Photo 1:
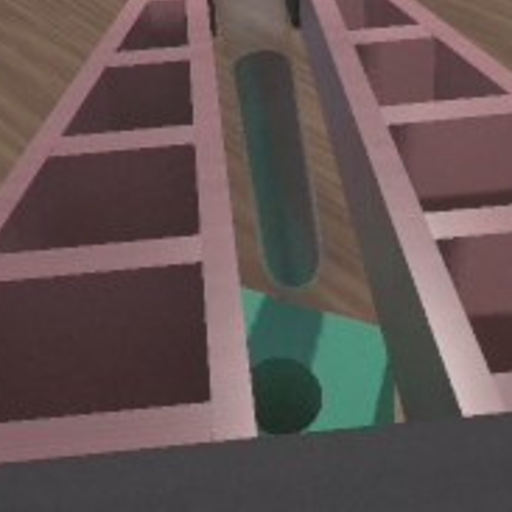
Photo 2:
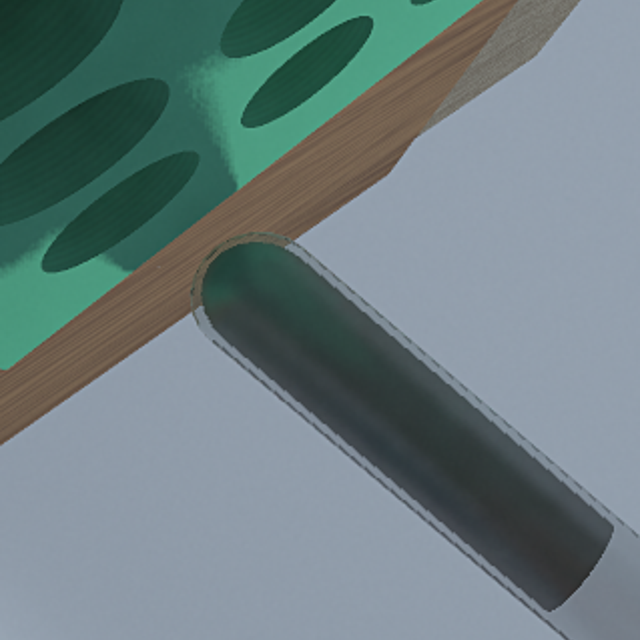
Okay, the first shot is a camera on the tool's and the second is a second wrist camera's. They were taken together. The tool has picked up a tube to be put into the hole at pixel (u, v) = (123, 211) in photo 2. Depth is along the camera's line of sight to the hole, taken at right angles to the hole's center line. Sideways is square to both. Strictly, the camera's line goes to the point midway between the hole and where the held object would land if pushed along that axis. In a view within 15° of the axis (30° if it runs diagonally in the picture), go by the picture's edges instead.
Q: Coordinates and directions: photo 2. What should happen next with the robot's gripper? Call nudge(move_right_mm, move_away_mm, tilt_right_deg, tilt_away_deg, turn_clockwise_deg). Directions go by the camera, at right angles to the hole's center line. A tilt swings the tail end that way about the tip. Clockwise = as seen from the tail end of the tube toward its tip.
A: nudge(-3.0, -22.4, -6, -3, 0)

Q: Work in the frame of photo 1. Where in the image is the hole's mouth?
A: (281, 394)

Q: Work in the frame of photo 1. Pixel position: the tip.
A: (296, 282)

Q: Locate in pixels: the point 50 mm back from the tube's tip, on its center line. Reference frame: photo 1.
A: (262, 70)

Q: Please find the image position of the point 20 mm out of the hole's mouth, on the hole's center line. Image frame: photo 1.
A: (276, 314)

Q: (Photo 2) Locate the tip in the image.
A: (210, 253)

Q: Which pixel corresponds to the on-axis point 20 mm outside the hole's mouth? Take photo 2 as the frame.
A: (284, 382)

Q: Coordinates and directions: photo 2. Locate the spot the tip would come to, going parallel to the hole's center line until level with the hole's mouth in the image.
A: (191, 233)

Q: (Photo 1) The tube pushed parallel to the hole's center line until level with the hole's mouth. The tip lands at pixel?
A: (296, 292)

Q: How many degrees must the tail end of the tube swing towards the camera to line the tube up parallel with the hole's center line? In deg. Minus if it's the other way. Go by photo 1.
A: 4

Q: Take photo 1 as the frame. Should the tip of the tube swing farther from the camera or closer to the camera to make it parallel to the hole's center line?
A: farther
